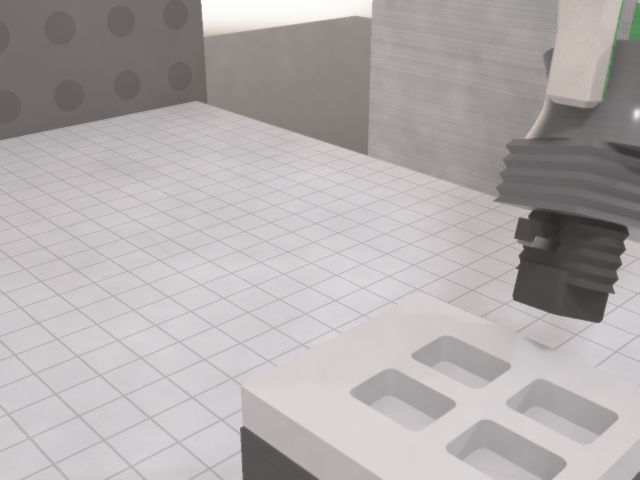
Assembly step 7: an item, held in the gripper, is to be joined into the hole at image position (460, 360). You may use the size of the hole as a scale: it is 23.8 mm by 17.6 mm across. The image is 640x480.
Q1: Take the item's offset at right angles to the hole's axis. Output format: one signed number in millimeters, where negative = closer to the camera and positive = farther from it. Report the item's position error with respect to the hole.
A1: 16.3
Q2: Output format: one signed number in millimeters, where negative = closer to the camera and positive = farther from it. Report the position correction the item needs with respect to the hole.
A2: -16.3
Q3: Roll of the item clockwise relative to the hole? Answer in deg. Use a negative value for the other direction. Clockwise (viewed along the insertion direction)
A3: 29
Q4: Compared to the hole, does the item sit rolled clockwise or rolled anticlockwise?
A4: clockwise
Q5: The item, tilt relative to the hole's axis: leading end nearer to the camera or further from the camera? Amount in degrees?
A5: nearer, 24°
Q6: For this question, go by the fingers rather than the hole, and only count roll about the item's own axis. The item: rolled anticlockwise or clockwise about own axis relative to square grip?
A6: clockwise
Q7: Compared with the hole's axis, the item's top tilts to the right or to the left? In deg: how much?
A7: right, 6°
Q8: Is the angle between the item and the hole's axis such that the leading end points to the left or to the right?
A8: left
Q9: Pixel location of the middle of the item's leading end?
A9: (555, 311)
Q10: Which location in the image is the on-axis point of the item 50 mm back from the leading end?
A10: (596, 138)
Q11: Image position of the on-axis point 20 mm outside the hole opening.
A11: (466, 297)
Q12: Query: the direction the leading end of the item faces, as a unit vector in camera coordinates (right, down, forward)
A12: [-0.22, 0.97, 0.05]
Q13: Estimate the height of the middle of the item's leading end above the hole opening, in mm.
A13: 10.6 mm
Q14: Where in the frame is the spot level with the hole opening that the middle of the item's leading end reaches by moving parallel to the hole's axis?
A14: (550, 343)
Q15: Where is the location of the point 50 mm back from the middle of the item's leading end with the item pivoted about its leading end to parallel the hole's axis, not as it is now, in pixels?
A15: (579, 141)
